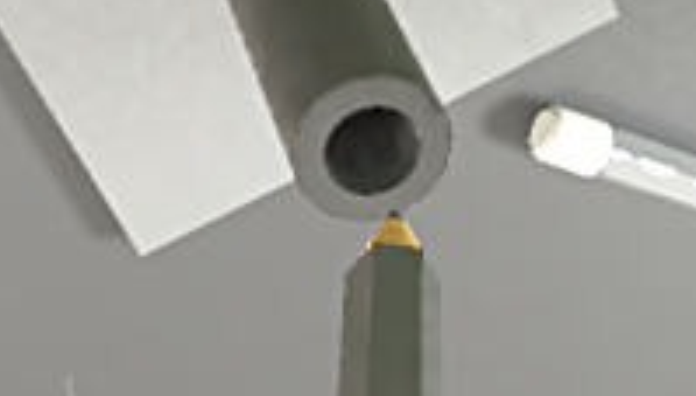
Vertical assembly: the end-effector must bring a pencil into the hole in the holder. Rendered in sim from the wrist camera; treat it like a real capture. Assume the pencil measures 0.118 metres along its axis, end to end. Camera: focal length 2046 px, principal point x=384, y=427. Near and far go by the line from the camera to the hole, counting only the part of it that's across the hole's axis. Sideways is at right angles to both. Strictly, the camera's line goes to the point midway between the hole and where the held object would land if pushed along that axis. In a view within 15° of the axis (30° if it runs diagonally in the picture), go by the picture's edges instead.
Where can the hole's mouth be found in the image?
x=372, y=151
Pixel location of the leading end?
x=394, y=214
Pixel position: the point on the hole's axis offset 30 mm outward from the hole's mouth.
x=439, y=298
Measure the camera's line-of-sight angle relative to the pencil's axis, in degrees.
32
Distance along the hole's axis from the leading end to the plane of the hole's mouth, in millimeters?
13.2 mm
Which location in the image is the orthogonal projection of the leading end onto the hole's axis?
x=400, y=212
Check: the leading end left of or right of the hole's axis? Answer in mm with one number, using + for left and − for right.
+0.6
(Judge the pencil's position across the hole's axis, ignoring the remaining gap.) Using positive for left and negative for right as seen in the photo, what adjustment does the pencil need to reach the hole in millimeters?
-0.6 mm
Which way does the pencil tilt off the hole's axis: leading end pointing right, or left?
Right
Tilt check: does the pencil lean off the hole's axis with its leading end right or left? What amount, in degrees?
13° right
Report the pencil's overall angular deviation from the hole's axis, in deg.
14
